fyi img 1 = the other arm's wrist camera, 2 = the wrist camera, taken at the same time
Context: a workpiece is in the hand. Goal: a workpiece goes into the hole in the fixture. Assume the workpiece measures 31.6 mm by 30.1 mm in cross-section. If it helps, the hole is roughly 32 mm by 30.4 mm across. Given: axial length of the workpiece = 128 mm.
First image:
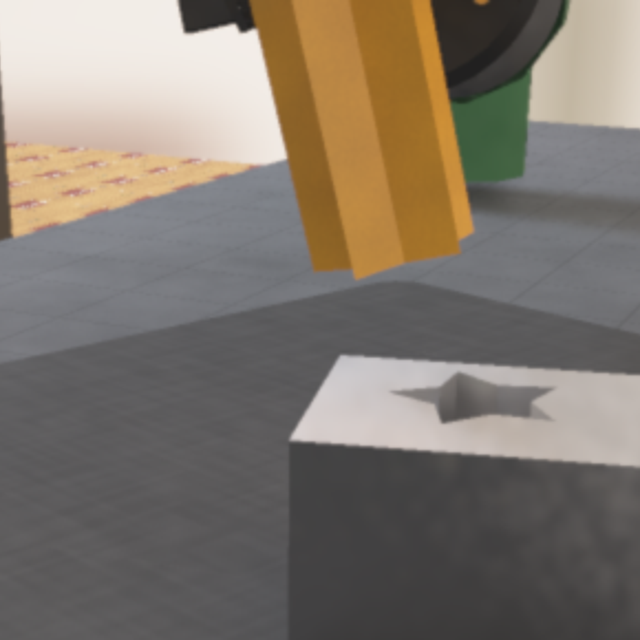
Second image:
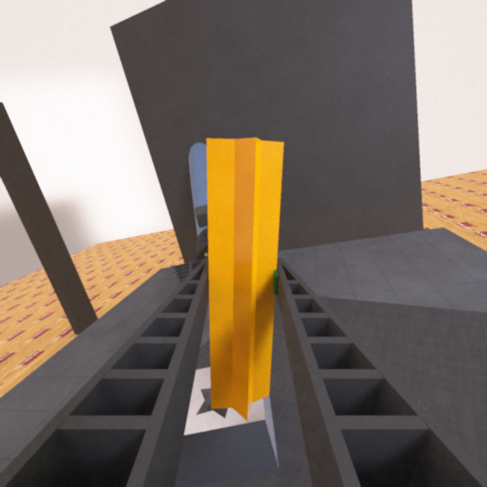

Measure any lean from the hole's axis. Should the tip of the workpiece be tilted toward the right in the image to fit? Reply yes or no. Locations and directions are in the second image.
yes

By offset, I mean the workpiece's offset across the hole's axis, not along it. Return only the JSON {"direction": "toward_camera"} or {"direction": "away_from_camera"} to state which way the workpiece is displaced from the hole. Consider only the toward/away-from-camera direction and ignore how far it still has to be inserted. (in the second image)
{"direction": "toward_camera"}

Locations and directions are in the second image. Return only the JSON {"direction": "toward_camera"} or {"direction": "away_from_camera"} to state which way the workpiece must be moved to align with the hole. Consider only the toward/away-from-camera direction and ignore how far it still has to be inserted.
{"direction": "away_from_camera"}

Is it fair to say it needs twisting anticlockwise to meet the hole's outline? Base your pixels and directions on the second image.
Yes
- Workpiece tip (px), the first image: x=397, y=255
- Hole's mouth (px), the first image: x=479, y=398
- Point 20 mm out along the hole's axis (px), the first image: x=486, y=286
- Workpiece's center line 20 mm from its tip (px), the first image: x=374, y=148
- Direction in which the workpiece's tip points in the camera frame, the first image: [0.22, 0.91, 0.36]
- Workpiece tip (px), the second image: x=238, y=394
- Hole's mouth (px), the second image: x=218, y=397
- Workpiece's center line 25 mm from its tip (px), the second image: x=239, y=355
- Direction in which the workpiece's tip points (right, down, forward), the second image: [-0.02, 0.96, 0.27]
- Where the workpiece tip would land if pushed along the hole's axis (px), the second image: x=246, y=422
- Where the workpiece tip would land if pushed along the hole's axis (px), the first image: x=393, y=359
